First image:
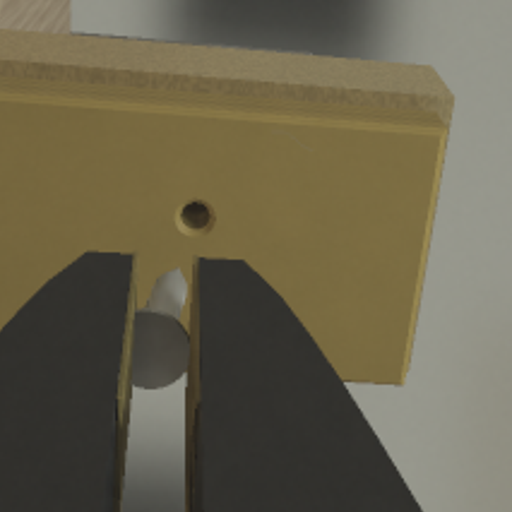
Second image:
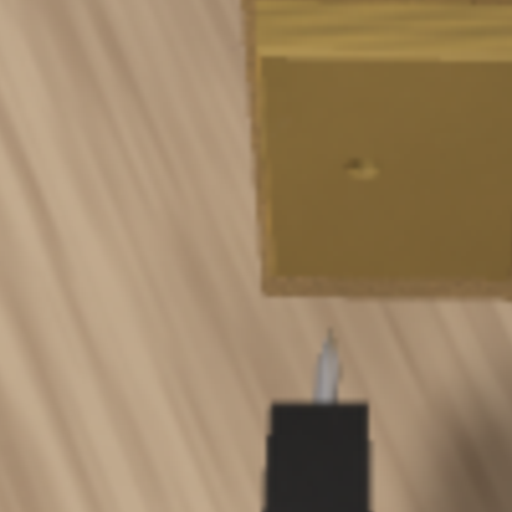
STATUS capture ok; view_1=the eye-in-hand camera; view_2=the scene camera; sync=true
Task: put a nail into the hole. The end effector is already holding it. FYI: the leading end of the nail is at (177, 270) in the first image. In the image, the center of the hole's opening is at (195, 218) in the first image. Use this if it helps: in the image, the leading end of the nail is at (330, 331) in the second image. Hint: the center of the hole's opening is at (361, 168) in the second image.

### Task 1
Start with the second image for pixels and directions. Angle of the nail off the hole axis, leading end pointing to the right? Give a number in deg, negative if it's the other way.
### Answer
3

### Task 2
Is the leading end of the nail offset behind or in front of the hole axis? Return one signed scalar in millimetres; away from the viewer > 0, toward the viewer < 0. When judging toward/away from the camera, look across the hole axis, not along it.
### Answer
1.9

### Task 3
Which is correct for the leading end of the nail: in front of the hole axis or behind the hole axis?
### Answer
behind

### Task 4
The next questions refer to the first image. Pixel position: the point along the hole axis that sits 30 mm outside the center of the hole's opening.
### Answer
(189, 293)

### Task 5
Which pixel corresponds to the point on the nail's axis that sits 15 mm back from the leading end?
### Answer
(162, 312)

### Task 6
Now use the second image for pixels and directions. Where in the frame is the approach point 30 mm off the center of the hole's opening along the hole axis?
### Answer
(358, 310)

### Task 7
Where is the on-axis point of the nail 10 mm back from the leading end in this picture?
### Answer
(326, 382)

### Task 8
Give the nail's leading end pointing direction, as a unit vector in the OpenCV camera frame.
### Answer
[0.06, -0.92, 0.38]

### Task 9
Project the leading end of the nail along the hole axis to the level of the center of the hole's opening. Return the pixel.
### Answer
(334, 172)

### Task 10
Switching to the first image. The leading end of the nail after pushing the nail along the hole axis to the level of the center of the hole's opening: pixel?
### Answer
(186, 189)
